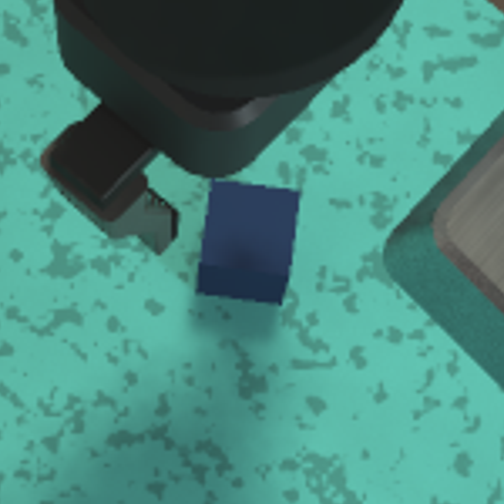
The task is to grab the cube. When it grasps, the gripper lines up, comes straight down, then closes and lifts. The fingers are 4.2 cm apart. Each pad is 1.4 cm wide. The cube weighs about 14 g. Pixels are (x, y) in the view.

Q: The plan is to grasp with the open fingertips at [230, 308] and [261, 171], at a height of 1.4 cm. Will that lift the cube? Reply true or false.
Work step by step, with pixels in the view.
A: Way in: clear.
The fingers overlap it by 1.2 cm from their tips.
Width at the pads: 2.5 cm
Once gripped, the pads press on it head-on.
Weight: about 14 g
Center of mass: [247, 243], 0.1 cm horizontally from the middle of where it's gripped
The pads can hold that.
Answer: true
